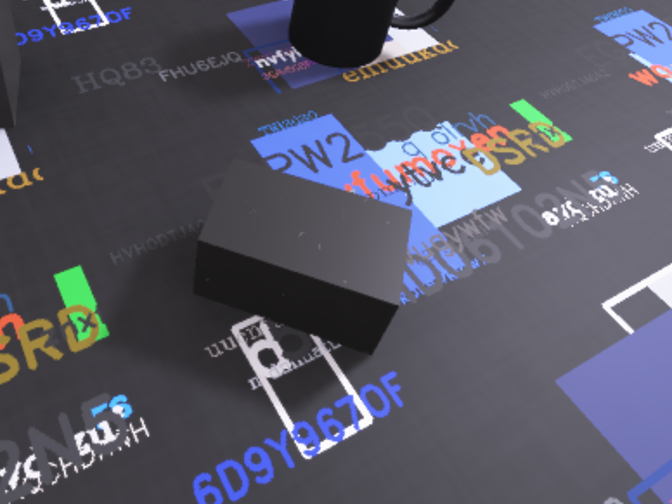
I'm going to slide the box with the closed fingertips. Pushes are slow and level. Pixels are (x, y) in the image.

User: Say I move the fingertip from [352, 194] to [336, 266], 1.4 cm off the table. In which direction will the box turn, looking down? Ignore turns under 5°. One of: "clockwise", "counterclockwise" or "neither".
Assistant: clockwise
